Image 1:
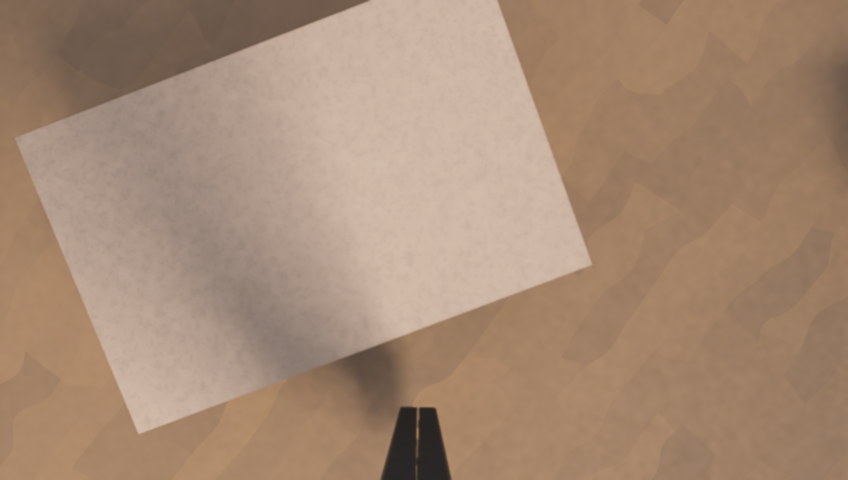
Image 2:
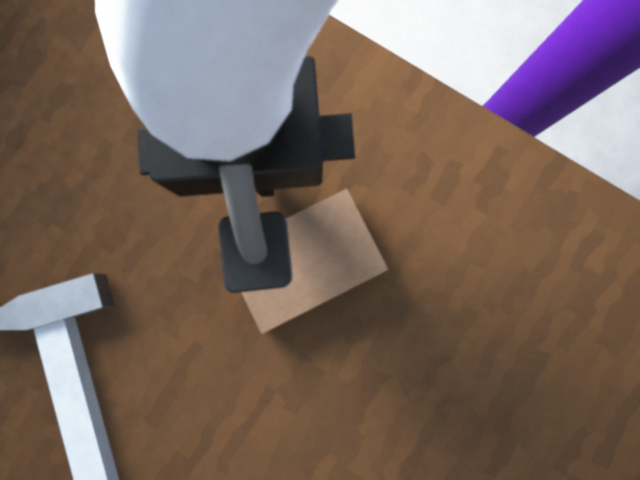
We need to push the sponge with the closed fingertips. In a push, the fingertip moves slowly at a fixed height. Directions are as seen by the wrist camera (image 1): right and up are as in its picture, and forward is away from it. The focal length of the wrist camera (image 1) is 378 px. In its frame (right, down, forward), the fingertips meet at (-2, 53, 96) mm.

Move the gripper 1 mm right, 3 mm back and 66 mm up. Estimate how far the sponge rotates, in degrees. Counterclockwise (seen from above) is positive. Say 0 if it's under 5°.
33

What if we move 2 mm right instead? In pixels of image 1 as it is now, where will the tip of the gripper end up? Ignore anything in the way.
(424, 448)
